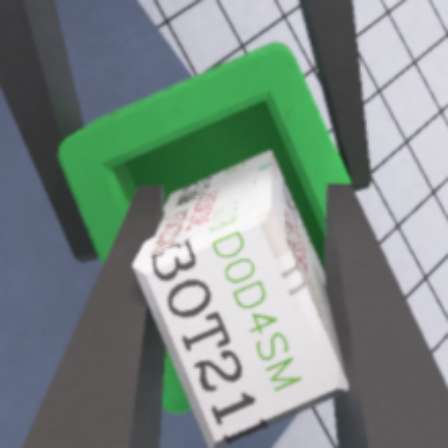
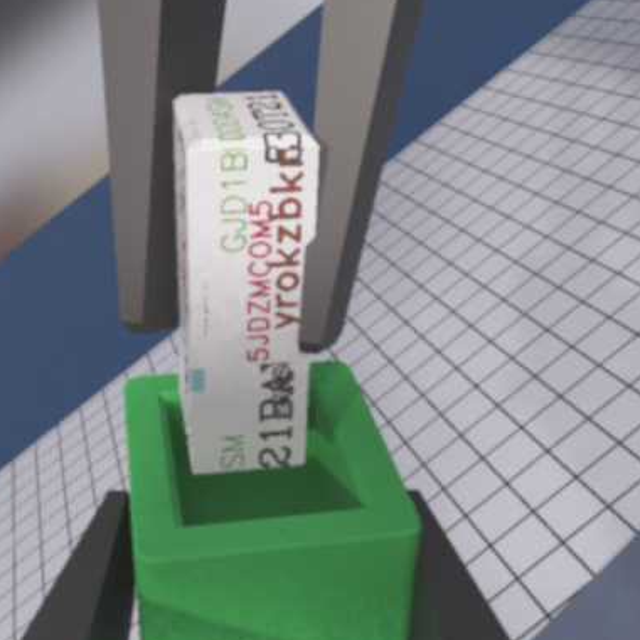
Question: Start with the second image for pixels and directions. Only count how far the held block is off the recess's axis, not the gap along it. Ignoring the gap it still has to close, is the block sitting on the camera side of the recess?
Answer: No
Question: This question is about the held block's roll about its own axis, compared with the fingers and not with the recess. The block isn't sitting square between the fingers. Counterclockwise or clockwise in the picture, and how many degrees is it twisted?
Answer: Counterclockwise, 23°
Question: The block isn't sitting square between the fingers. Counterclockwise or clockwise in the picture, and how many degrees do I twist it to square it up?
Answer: Clockwise, 23°
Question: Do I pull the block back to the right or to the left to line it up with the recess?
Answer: right
